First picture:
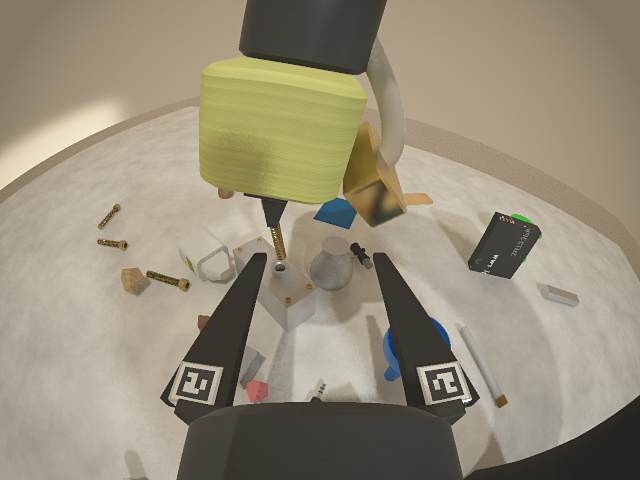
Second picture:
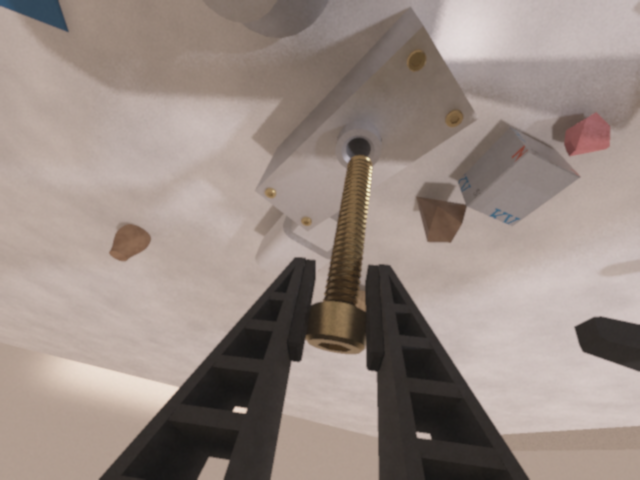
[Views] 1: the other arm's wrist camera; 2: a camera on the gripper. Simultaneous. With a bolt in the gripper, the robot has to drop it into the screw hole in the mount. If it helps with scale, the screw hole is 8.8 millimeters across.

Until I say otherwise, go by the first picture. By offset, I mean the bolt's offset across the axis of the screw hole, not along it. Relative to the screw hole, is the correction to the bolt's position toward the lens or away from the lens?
Away from the lens
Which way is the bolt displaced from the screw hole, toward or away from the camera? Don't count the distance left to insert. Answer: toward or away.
toward
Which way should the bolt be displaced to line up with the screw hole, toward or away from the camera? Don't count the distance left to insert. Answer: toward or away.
away
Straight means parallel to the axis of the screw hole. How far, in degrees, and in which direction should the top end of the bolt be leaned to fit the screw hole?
9° to the right
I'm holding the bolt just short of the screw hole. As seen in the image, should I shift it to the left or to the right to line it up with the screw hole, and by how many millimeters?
To the left, 1.6 mm
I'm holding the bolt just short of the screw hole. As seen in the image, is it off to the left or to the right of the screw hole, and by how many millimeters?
To the right, 1.6 mm
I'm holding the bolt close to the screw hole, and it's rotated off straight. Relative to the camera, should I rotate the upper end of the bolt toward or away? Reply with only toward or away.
toward
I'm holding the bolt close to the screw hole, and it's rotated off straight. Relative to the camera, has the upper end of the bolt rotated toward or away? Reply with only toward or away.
away
